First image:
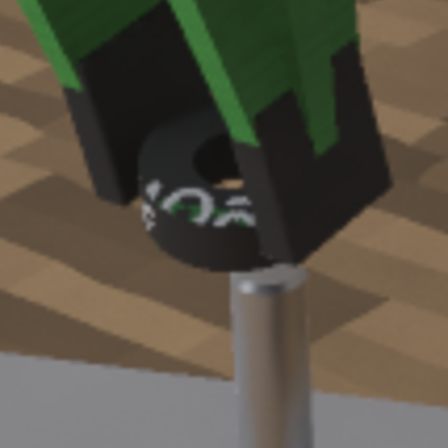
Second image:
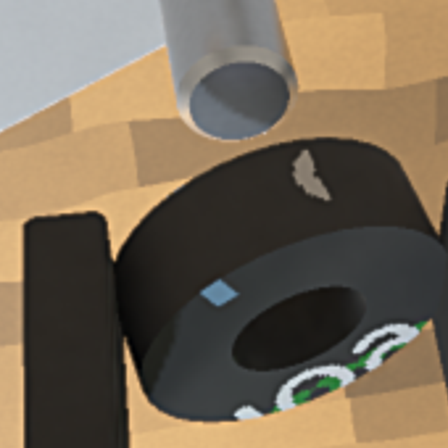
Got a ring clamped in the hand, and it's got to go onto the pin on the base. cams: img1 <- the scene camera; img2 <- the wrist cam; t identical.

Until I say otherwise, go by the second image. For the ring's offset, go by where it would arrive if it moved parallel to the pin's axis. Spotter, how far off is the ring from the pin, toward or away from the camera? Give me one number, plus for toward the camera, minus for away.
-3.8 mm
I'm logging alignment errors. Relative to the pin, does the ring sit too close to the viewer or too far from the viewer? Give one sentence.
It sits too far from the viewer.
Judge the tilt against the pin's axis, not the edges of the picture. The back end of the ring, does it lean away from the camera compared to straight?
Yes
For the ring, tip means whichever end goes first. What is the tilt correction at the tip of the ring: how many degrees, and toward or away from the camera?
13° away from the camera
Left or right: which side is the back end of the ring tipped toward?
Right
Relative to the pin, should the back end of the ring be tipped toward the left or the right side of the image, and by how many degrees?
Toward the left side, 9 degrees
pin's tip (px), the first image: [268, 269]
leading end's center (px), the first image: [238, 207]
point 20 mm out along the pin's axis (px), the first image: [260, 103]
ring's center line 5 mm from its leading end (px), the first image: [236, 173]
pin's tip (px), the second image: [239, 101]
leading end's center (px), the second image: [260, 237]
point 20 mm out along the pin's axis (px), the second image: [291, 328]
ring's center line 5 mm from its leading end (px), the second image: [288, 302]
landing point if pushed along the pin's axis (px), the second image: [240, 143]
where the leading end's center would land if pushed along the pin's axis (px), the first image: [242, 282]
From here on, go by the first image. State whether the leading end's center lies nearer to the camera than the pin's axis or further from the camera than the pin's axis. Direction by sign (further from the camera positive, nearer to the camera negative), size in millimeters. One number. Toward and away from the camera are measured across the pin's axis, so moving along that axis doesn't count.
-2.6
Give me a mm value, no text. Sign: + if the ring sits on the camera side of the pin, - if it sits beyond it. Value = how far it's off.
2.6
